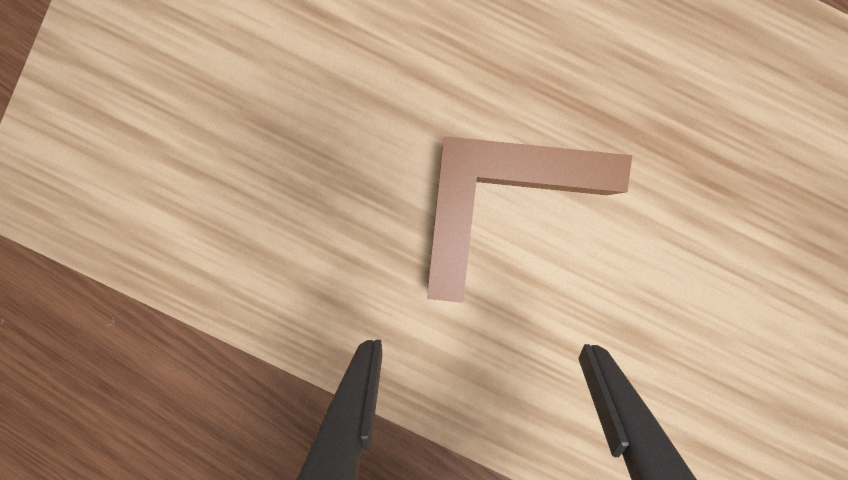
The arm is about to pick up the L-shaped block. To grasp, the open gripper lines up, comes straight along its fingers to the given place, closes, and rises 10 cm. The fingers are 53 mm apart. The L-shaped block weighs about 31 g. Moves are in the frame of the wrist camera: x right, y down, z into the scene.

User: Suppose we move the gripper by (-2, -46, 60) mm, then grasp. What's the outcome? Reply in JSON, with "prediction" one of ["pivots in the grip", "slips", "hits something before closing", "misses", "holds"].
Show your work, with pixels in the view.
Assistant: Open fingertips: (393, 198) and (517, 200)
Their height above the table: 10 mm
Way in: clear.
The fingers overlap it by 12 mm from their tips.
Width at the pads: 15 mm
Once gripped, the pads press on it head-on.
Weight: about 31 g
Center of mass: (497, 196)
The pads can hold that.
Answer: {"prediction": "holds"}
